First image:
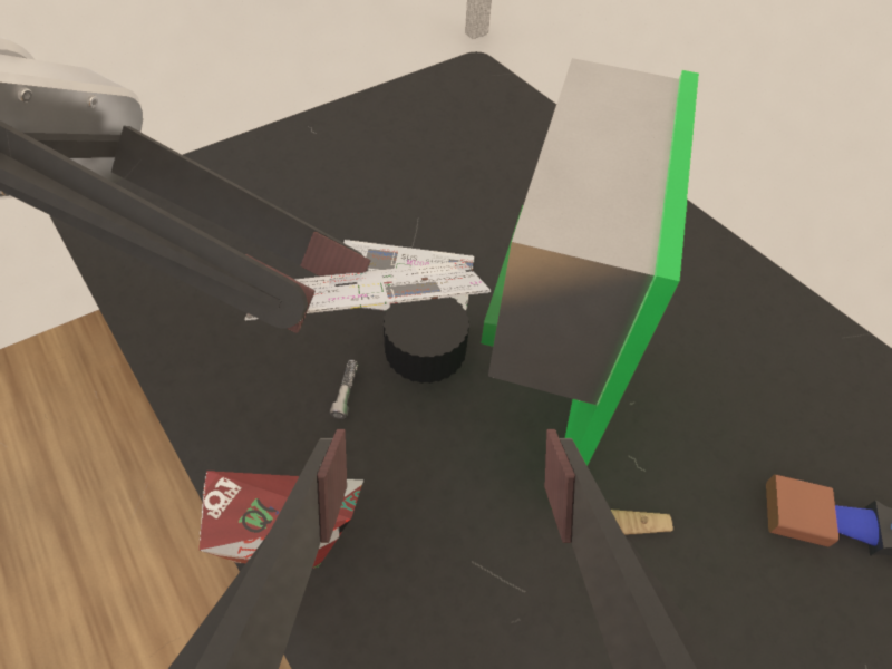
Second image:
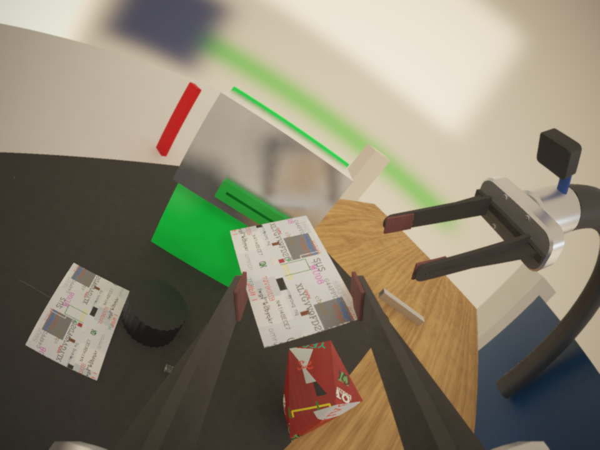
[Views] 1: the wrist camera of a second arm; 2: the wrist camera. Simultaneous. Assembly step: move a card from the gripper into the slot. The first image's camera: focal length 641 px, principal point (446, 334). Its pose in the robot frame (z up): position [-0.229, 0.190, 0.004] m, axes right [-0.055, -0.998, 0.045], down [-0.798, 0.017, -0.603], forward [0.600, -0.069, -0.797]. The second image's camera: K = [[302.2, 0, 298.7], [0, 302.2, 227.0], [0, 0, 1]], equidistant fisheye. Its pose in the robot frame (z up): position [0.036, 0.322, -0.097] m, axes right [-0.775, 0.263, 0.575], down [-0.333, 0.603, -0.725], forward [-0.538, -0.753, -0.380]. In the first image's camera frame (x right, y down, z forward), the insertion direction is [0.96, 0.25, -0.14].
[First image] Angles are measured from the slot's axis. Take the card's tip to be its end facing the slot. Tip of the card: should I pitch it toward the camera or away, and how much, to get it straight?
Toward, 17°
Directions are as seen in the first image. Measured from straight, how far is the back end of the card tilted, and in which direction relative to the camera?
17°, toward the camera
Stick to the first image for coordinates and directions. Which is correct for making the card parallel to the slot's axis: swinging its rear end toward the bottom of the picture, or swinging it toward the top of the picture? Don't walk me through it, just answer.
Up
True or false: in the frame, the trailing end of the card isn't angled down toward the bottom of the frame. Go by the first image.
False
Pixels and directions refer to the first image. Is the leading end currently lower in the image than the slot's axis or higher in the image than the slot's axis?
Lower
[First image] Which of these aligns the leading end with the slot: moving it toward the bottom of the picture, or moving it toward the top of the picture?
Up
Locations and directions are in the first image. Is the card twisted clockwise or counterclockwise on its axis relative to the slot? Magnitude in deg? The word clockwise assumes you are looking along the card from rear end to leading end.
Counterclockwise, 35°
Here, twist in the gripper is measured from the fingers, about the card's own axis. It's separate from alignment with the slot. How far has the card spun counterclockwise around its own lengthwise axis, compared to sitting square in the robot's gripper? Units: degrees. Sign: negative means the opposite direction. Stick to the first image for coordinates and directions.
-3
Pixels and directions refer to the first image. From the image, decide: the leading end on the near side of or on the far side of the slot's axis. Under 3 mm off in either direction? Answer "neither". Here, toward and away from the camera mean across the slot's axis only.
Near side
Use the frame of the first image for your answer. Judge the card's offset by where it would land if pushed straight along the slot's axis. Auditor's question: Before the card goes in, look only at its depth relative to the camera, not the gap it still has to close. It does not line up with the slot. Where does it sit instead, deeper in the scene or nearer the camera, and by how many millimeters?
Nearer the camera, 6.9 mm
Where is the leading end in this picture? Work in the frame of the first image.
(475, 275)
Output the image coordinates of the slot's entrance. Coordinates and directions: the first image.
(503, 270)
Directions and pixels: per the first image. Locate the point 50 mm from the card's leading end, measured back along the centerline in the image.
(349, 289)
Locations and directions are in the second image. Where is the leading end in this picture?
(268, 223)
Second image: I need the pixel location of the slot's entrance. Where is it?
(259, 213)
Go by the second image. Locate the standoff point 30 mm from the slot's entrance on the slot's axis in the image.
(253, 233)
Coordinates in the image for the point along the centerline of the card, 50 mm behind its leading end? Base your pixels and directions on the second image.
(292, 279)
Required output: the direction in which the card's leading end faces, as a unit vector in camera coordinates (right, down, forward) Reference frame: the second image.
[-0.34, -0.65, 0.68]
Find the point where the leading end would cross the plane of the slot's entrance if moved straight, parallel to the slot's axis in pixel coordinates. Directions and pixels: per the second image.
(270, 217)
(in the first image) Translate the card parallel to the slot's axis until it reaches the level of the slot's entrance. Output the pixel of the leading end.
(499, 280)
